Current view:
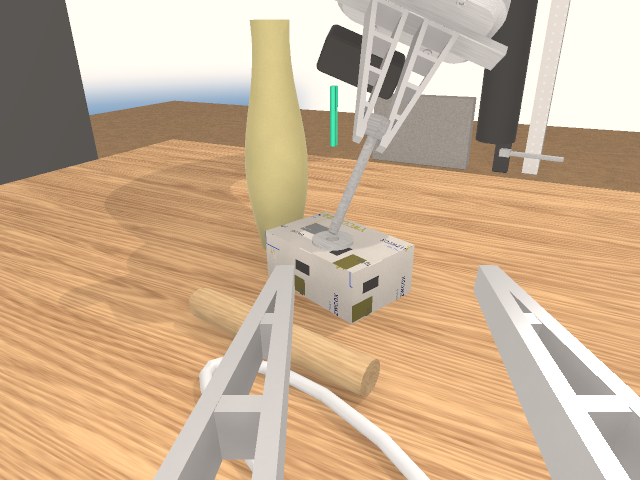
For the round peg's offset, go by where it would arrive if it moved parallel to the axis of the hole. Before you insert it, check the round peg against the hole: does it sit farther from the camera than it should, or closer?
Farther

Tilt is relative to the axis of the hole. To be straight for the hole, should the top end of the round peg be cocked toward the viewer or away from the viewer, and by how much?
Toward the viewer, 14°

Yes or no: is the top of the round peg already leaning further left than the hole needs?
no

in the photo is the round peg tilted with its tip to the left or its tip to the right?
left

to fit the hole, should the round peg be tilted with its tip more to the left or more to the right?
right
